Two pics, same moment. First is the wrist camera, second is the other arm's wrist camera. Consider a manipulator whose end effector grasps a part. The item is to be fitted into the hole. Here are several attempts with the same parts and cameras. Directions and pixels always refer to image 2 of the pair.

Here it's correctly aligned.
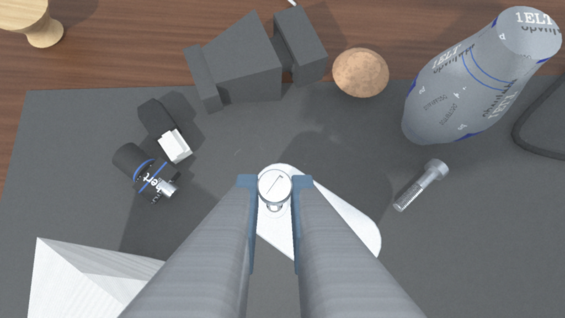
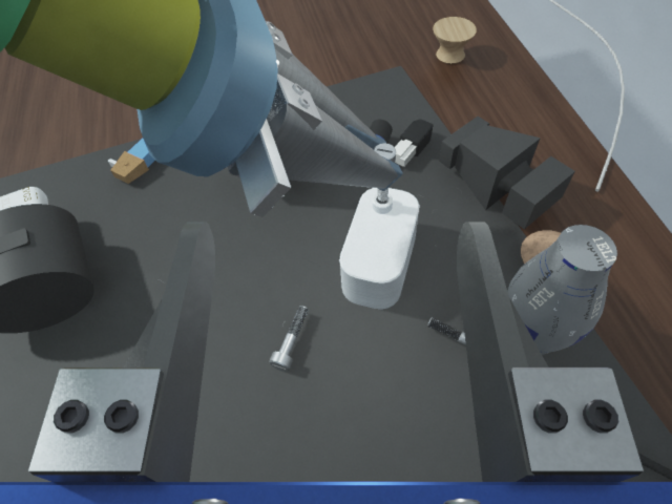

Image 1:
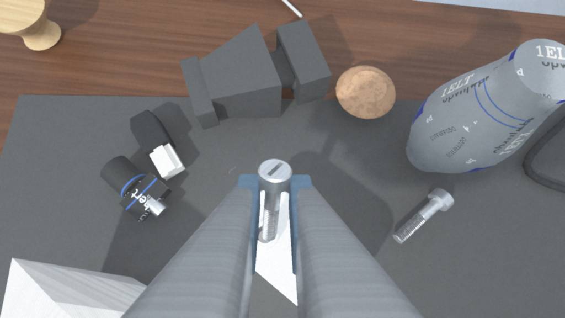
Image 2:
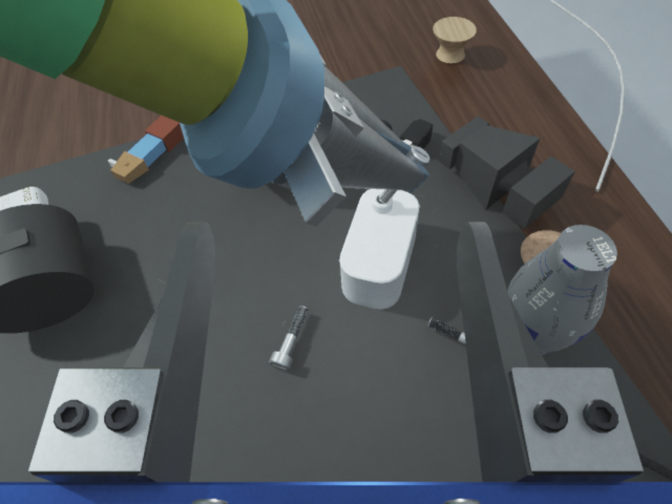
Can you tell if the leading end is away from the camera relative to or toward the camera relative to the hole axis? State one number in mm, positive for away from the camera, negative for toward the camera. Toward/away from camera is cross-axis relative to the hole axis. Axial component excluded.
-1.8
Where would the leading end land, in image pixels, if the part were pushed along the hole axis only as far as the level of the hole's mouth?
x=382, y=201
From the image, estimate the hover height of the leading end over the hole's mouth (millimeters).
1.6 mm
